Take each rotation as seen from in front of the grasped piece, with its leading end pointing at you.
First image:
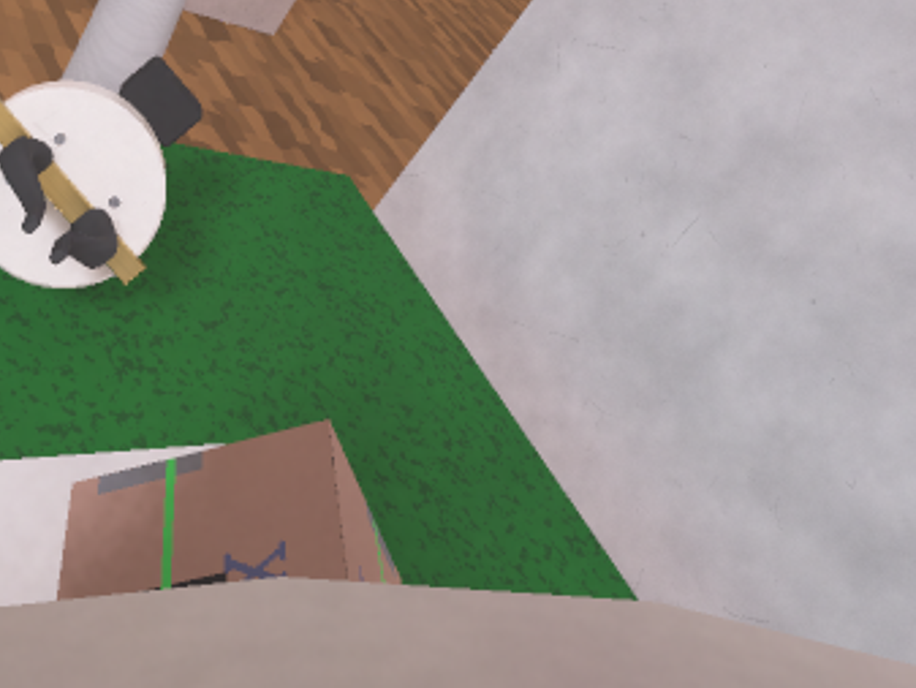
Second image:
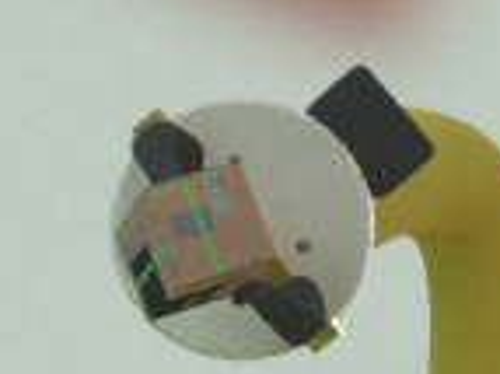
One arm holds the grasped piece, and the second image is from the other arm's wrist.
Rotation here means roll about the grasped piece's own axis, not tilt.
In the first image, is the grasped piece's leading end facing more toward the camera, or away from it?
away
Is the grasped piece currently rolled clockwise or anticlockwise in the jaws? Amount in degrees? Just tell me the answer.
clockwise, 19°
